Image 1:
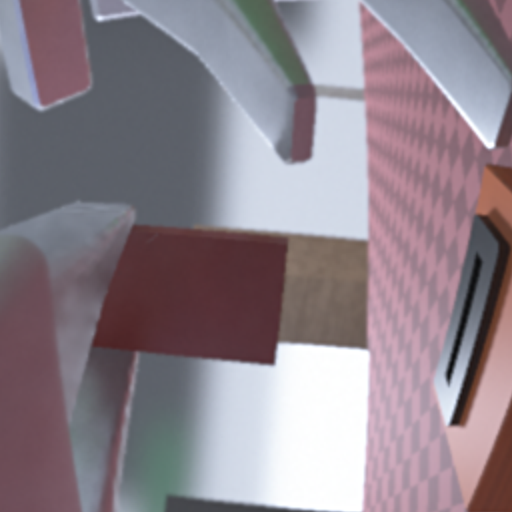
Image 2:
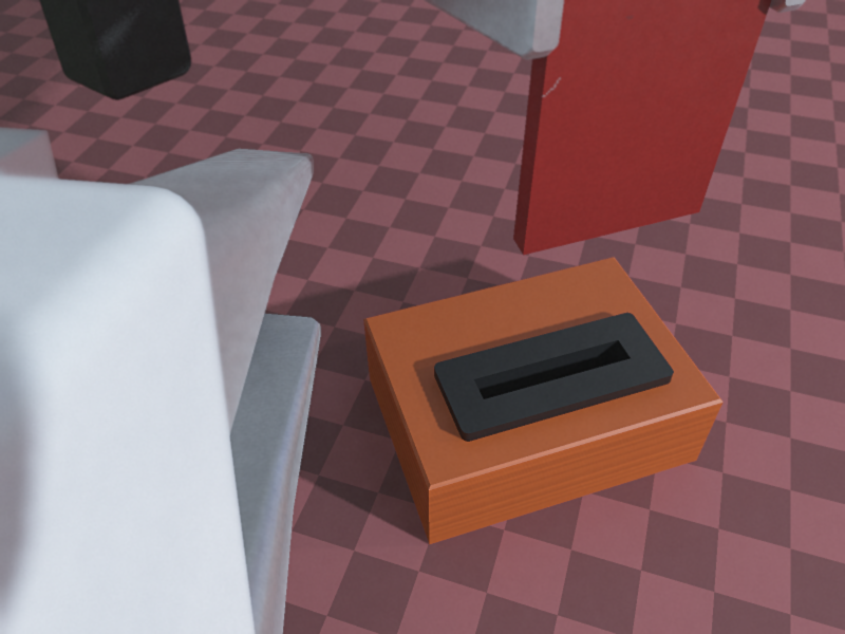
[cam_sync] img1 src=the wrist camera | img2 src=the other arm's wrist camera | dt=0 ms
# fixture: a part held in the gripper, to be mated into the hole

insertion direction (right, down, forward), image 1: [0.99, 0.09, -0.08]
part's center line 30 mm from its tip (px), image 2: [647, 50]
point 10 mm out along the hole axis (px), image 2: [559, 335]
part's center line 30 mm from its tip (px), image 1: [149, 291]
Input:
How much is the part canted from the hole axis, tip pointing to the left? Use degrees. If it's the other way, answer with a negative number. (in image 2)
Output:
1
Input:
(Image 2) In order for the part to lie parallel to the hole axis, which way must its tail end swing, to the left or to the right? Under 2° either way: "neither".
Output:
neither
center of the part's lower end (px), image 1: [282, 304]
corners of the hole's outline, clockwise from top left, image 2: [473, 379], [618, 339], [631, 358], [483, 399]
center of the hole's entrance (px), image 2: [553, 368]
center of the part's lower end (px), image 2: [607, 226]
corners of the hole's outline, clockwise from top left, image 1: [476, 251], [483, 261], [448, 388], [444, 375]
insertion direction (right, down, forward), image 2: [0.02, 0.69, 0.73]
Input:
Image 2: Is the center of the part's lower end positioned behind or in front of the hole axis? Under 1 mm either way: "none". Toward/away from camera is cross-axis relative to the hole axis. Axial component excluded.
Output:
in front
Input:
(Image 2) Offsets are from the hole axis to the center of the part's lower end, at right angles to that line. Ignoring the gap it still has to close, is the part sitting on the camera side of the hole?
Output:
Yes
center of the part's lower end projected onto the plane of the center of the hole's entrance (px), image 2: [573, 383]
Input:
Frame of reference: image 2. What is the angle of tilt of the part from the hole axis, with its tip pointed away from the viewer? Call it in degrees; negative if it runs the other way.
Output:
1
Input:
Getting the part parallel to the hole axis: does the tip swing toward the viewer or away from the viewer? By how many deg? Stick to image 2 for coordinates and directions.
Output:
toward, 1°
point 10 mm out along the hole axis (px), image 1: [420, 318]
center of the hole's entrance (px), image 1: [463, 322]
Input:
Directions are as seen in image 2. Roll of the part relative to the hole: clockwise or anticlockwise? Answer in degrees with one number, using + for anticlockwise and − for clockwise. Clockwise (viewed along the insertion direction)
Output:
0
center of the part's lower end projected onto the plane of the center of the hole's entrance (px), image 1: [456, 320]
